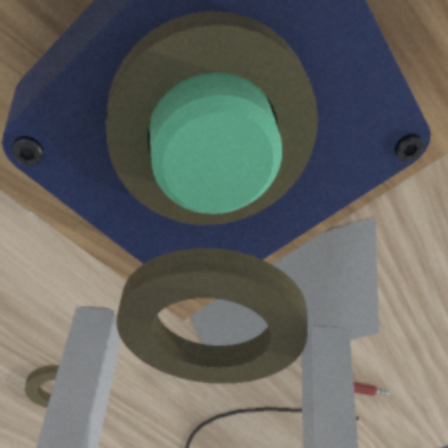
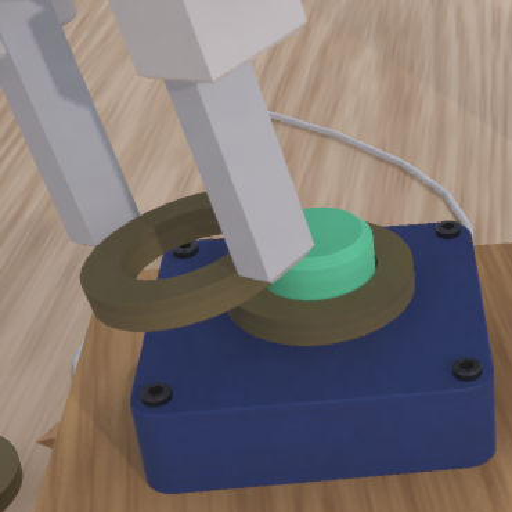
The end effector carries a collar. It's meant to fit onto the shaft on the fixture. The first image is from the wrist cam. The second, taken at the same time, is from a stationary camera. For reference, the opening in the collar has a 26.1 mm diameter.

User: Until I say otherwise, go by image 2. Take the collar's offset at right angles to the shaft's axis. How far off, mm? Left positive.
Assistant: 24.4 mm
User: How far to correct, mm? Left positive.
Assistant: -24.4 mm
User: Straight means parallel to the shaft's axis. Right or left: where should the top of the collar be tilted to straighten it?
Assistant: right
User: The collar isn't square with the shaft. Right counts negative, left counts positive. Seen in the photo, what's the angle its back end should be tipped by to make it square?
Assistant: -11°
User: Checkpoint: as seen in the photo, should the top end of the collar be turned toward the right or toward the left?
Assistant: right
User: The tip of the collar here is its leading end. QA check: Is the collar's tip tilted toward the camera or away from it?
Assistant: The tip is tilted 4° toward the camera.
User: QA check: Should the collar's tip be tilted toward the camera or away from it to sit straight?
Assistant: The tip should be tilted 4° away from the camera.
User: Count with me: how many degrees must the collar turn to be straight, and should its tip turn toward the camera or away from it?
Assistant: 4 degrees, away from the camera.
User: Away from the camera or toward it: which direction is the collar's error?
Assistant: Toward the camera.
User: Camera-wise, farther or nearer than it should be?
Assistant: Nearer
